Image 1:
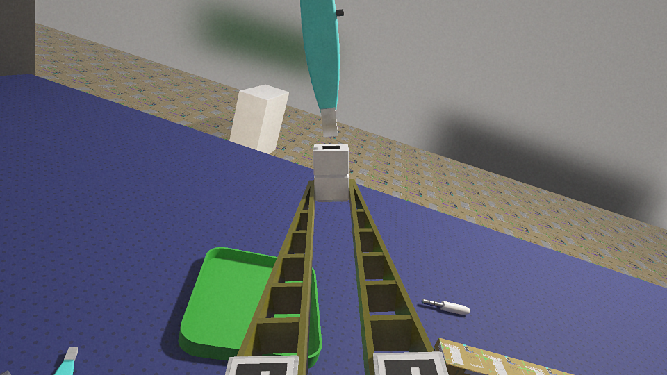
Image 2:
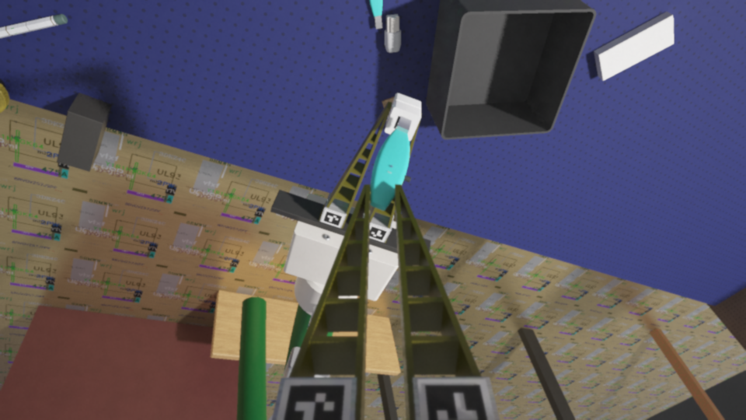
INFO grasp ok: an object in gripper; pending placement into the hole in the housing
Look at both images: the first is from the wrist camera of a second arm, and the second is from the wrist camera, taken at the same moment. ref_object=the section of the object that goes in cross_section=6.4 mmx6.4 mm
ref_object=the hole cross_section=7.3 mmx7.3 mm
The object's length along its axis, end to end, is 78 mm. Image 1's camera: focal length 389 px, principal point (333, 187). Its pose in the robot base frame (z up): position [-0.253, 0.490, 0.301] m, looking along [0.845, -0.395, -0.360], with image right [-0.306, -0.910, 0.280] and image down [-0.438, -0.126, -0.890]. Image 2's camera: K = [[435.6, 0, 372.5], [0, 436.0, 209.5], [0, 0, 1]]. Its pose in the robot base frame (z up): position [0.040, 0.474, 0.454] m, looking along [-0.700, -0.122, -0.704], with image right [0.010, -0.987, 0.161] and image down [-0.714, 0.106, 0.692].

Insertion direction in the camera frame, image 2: [0.10, -0.56, 0.82]
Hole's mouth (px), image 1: (330, 147)
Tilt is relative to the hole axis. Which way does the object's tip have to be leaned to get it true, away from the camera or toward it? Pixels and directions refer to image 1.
Toward
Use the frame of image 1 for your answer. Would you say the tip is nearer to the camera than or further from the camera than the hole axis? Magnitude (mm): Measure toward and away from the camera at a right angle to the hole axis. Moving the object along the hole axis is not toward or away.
Further, 3.3 mm
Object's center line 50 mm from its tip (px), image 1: (318, 16)
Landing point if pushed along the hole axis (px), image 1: (331, 146)
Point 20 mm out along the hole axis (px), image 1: (329, 102)
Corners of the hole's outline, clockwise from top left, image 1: (323, 146), (338, 145), (339, 148), (322, 149)
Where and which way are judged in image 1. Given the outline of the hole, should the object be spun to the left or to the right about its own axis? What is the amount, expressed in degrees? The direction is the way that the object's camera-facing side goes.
Right, 1 degree
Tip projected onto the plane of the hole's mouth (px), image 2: (404, 119)
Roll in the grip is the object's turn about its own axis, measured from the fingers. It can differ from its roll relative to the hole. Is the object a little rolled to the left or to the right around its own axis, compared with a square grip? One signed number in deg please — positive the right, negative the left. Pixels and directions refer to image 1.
-21
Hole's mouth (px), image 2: (402, 124)
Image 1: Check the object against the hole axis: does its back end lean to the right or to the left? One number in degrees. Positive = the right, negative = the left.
-4
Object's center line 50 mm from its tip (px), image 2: (389, 170)
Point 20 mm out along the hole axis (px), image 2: (400, 140)
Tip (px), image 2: (404, 123)
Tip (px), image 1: (330, 135)
